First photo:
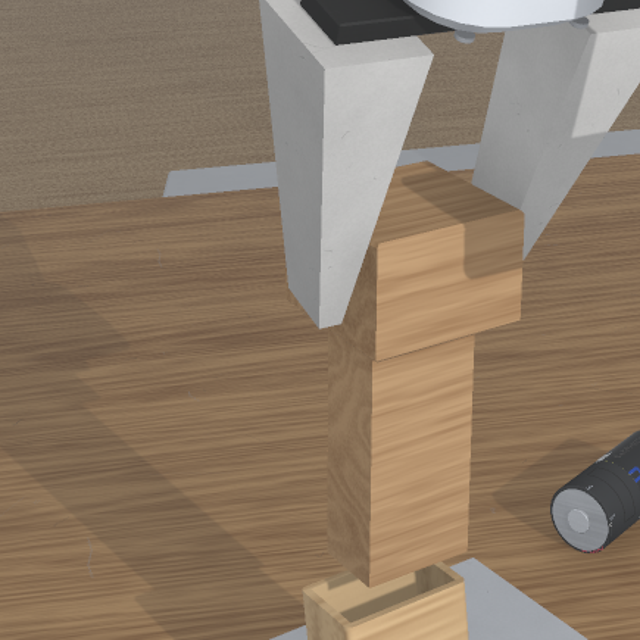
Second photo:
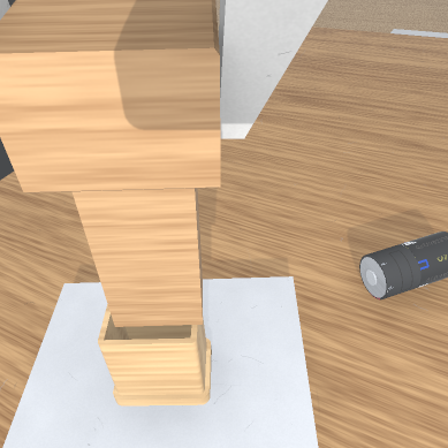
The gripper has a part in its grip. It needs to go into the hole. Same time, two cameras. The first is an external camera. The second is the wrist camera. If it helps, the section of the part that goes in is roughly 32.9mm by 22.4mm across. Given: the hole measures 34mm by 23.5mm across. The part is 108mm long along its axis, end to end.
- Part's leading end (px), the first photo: (397, 551)
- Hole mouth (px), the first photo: (383, 584)
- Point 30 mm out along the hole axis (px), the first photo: (374, 490)
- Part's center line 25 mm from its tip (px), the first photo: (399, 474)
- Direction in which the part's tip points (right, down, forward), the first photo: [-0.06, 0.95, 0.32]
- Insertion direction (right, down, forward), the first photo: [0.04, 0.96, 0.28]
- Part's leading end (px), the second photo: (160, 301)
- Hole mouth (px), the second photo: (150, 315)
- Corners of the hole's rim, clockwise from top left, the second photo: (115, 294), (194, 292), (190, 338), (103, 340)
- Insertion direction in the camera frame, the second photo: [0.07, 0.75, 0.66]
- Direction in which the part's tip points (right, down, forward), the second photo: [0.02, 0.69, 0.73]
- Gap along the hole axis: 8.6 mm
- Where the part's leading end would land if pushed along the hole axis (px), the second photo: (163, 315)
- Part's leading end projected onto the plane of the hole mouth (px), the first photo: (399, 578)

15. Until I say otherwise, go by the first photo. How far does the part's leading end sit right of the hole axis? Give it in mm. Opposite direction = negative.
4.8

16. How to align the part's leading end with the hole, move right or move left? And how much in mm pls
4.8 mm left

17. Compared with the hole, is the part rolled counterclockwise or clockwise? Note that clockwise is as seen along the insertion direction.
Counterclockwise

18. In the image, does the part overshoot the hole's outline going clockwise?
No.

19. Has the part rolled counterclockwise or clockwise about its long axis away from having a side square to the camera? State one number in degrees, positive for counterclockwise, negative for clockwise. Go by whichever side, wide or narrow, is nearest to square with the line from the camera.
34

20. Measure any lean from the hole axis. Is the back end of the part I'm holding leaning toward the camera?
Yes.

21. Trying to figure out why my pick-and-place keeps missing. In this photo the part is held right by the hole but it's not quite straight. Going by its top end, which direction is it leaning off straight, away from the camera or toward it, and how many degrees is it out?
Toward the camera, 3°

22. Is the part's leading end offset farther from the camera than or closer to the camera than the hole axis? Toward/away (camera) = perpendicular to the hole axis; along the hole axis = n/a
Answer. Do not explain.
Farther

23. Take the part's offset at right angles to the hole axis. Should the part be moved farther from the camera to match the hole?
No

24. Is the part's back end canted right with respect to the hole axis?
Yes

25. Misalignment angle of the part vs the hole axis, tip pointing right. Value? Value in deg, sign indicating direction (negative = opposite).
-5

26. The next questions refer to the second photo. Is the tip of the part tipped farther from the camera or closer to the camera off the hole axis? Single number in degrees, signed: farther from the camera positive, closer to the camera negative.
6

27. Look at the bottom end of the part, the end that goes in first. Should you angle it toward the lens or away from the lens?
toward

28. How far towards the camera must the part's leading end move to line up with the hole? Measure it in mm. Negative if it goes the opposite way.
-1.8

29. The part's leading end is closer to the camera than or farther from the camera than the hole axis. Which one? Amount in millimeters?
1.8 mm closer
